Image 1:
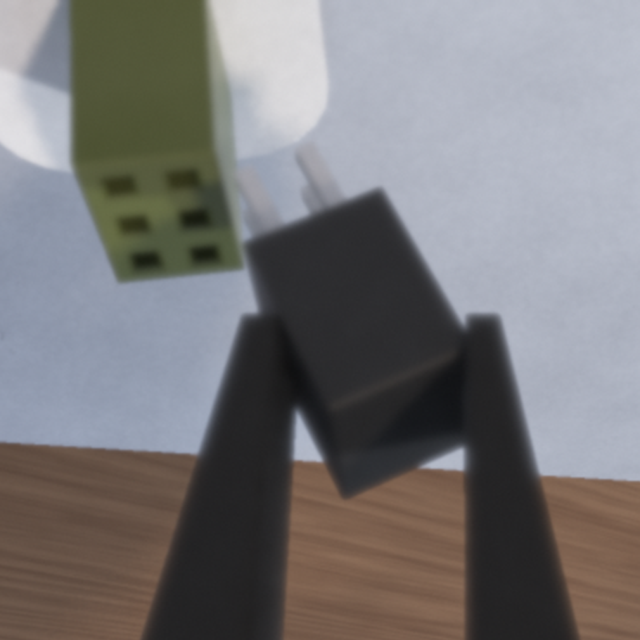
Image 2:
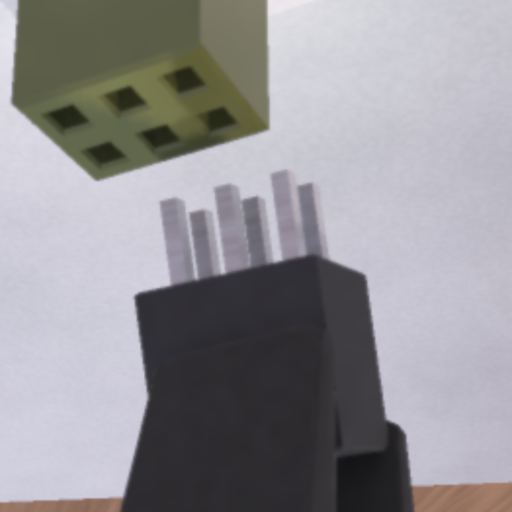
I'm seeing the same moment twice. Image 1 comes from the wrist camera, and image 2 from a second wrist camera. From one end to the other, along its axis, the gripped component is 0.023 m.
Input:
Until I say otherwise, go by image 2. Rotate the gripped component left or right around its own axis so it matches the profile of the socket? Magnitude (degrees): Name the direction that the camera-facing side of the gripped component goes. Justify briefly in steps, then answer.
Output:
Across its tip, its midline runs from [178, 208] to [303, 177]
Matched to the socket, that would run from [178, 208] to [303, 177]
So it's rolled about 0°
So: 0°

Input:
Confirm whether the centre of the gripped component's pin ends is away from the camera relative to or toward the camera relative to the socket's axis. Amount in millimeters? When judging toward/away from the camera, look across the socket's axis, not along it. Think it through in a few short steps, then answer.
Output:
Image 2: tip at [240, 193], socket at [143, 121]
Image 1: tip at [281, 201], socket at [163, 223]
Let g be the gap along the axis, d the offset away from image 2's camera, and s the offset to the right in image 2
s ≈ 7.8 mm
In image 2 it looks 5.2 mm out along the axis: 0.8 g + 0.6 d - 0.03 s = 5.2
In image 1 it looks 9.4 mm across the axis (right is positive): 0.94 d + 0.35 s = 9.4
Solving: g = 1.5 mm, d = 7.1 mm
So: away, 7.1 mm

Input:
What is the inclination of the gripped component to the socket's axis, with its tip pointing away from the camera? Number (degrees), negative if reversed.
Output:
-18

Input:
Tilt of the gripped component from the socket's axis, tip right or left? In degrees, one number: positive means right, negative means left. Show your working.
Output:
Tip at [240, 193]
10 mm back along its center line: [256, 311]
If it were straight, that would be at [240, 299]
The difference has a component of 17.2 px right
At about 12.23 px/mm, that's 17.2 / 12.23 = 1.4 mm
Its rear end leans asin(1.4 / 10) = 8° that way, so its tip points left
So: -8
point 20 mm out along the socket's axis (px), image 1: [172, 436]
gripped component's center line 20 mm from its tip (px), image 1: [388, 398]
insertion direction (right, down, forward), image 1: [-0.13, -0.89, 0.43]
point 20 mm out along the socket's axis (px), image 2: [137, 354]
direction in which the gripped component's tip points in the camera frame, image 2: [-0.14, -0.99, 0.01]
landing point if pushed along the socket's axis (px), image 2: [239, 179]
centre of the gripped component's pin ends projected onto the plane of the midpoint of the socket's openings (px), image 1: [280, 187]
